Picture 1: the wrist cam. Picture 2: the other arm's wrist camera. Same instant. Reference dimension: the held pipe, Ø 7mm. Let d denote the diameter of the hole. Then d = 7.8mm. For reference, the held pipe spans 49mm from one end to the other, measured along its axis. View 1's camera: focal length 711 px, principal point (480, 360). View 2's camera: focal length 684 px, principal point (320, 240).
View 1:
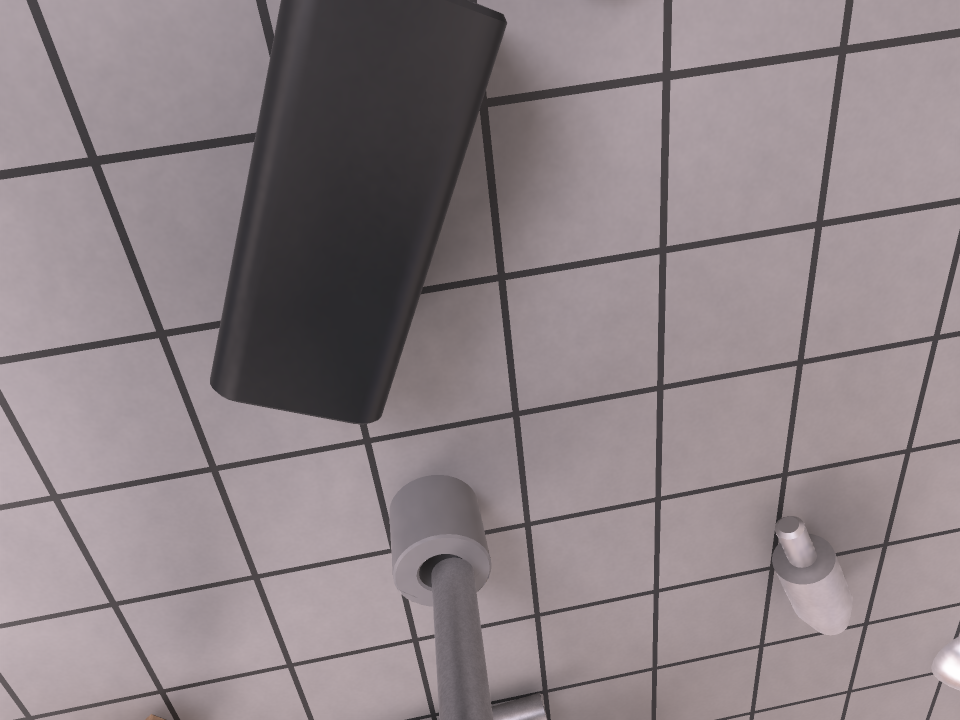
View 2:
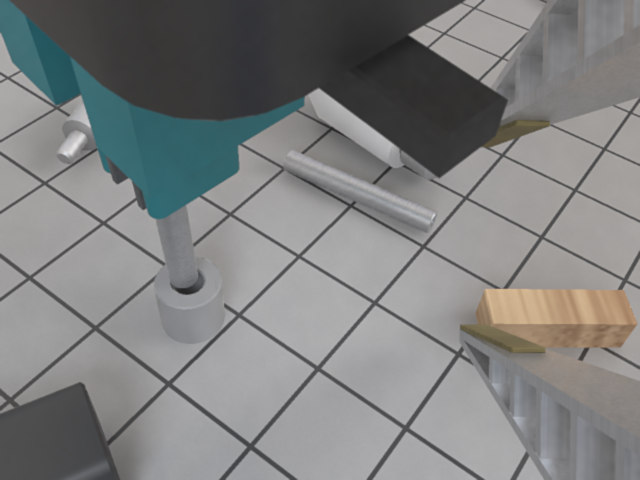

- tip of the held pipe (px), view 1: (452, 574)
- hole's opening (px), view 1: (442, 573)
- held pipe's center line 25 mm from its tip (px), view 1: (465, 708)
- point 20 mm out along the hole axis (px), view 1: (457, 680)
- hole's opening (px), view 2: (187, 280)
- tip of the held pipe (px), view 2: (183, 276)
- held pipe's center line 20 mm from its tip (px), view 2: (173, 225)
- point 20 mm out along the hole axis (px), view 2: (179, 225)
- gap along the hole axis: 0.4 mm
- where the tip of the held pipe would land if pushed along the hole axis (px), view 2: (183, 277)
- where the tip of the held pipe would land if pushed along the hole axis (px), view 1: (452, 572)
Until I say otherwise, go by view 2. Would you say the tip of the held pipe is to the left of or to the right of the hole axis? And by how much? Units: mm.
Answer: left, 0.8 mm
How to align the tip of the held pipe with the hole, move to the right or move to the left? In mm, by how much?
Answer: right, 0.8 mm
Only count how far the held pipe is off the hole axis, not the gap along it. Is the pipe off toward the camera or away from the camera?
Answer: away from the camera
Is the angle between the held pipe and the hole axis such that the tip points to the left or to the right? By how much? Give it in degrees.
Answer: right, 1.5°
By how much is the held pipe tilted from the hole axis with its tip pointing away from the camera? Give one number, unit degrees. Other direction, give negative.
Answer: 4.3
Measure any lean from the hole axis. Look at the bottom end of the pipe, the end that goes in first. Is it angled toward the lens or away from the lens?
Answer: away
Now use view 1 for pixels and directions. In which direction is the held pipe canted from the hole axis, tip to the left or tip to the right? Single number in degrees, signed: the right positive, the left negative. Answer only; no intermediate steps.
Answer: 2.5
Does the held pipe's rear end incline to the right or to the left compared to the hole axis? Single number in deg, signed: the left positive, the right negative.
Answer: 2.5
